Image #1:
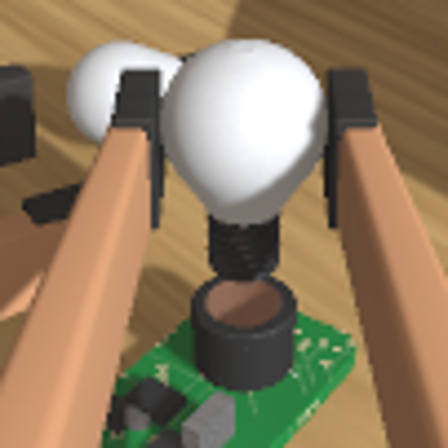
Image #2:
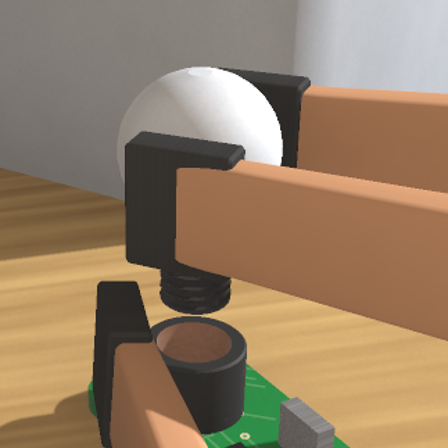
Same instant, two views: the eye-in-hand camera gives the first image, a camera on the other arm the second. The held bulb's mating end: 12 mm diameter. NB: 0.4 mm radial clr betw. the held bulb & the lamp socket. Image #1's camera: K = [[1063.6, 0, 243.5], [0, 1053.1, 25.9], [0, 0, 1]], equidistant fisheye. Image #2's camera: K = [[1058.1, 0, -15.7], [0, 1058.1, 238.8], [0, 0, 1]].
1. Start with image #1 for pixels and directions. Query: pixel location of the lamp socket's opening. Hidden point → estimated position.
(243, 301)
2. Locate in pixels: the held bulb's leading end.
(243, 261)
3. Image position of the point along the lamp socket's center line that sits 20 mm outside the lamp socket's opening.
(243, 206)
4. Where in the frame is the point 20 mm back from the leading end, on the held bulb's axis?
(243, 160)
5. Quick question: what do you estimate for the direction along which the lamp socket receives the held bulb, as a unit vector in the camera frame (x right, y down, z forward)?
[0.00, 0.90, 0.43]
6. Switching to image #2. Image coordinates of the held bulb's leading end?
(194, 297)
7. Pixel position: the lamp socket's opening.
(193, 341)
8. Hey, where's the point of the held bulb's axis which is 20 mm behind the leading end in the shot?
(197, 189)
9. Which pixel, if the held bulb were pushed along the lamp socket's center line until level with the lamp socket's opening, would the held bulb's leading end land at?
(193, 341)
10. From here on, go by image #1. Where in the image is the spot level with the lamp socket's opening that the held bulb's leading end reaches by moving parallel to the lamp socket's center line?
(243, 301)
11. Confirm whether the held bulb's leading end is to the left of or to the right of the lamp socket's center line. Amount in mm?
0 mm
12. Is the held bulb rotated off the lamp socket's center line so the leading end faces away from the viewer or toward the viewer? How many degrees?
0.0°
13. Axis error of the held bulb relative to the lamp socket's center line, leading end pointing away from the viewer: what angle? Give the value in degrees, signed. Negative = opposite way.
0.0
